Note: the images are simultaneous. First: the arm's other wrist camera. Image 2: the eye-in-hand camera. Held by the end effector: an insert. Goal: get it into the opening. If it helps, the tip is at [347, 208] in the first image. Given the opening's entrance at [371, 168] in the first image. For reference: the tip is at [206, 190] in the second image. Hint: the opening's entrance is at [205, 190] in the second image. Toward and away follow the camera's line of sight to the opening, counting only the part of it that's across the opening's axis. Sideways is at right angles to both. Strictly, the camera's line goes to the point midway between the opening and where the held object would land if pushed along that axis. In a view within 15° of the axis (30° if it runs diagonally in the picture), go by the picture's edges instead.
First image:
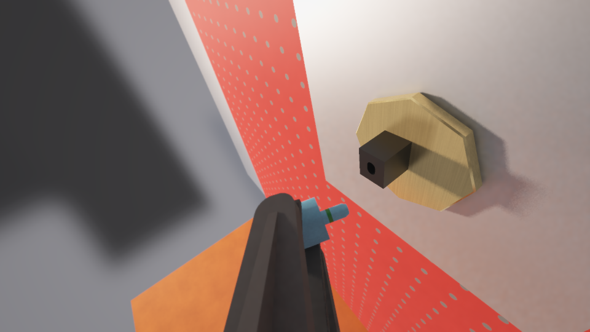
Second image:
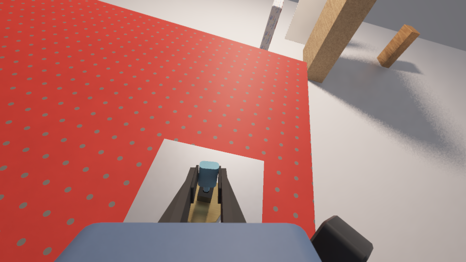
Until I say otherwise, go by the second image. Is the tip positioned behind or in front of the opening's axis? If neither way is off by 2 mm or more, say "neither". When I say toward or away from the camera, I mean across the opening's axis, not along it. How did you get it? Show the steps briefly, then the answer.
The second image: tip at [206, 190], opening at [205, 190]
The first image: tip at [347, 208], opening at [371, 168]
Let g be the gap along the axis, d the offset away from the second image's camera, and s the offset to the right in the second image
s ≈ 0.2 mm
In the second image it looks 0.1 mm out along the axis: 0.37 g + 0.93 d = 0.1
In the first image it looks 14.5 mm out along the axis: 0.84 g + 0.32 d - 0.43 s = 14.5
Solving: g = 20.4 mm, d = -8.0 mm
Final answer: in front

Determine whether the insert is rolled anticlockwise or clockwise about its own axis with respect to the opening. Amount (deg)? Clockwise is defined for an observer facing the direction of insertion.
8° anticlockwise

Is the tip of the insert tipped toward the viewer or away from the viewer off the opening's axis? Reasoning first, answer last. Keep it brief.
Tip at [206, 190]
20 mm back along its center line: [208, 173]
If it were straight, that would be at [207, 181]
The difference has a component of 8.3 px away from the viewer
At about 1.13 px/mm, that's 8.3 / 1.13 = 7.3 mm
Its back end leans asin(7.3 / 20) = 21° that way, so its tip points toward the viewer
Final answer: toward
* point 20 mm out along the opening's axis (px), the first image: [332, 196]
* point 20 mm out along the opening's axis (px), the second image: [207, 182]
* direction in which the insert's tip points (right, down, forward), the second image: [-0.15, 0.88, 0.46]
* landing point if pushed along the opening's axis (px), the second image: [204, 198]
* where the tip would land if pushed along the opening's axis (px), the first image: [387, 177]

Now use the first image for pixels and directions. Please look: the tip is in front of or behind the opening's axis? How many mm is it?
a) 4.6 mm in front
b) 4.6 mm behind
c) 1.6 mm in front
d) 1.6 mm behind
a
